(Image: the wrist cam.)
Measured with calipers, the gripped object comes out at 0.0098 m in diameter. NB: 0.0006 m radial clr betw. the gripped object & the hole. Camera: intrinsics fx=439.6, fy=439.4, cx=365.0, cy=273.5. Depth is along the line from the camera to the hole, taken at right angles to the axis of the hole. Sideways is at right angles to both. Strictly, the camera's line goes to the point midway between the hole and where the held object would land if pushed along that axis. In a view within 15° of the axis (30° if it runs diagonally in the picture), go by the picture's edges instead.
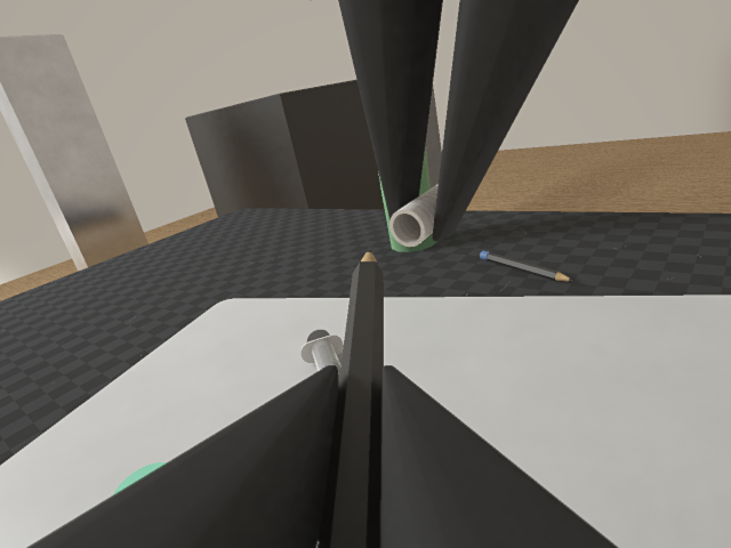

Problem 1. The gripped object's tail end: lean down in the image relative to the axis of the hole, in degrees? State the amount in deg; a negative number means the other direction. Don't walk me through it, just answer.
+19
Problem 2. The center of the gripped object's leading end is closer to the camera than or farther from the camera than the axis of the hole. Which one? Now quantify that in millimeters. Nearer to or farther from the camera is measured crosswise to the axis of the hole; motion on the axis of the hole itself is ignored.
farther, 12.8 mm
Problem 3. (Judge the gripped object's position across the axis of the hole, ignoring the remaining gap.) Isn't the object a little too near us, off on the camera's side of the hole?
No
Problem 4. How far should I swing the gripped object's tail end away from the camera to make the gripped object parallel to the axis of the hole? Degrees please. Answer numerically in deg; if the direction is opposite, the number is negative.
+25
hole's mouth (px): (406, 228)
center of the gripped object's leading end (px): (369, 250)
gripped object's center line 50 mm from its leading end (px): (364, 335)
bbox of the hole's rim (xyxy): [393, 213, 420, 243]
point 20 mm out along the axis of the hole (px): (376, 251)
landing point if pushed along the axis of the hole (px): (381, 242)
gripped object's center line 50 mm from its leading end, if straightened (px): (269, 323)
